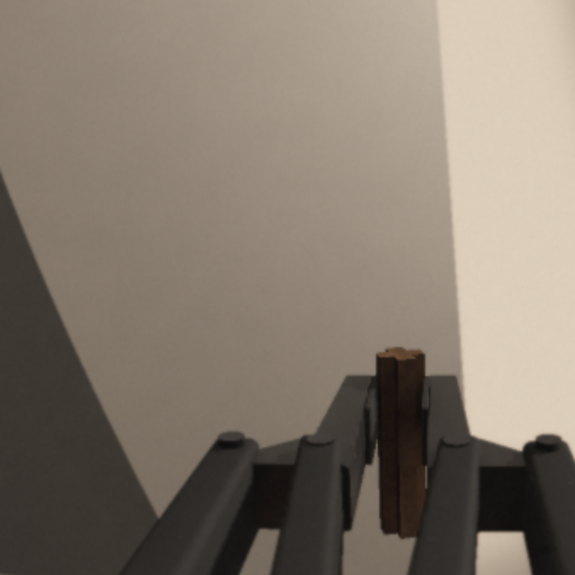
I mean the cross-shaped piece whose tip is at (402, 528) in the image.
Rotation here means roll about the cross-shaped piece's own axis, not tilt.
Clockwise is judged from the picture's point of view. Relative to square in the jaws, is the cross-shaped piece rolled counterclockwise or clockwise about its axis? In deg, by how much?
19° counterclockwise
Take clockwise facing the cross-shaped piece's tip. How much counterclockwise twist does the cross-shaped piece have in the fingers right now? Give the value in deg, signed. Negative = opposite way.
-19
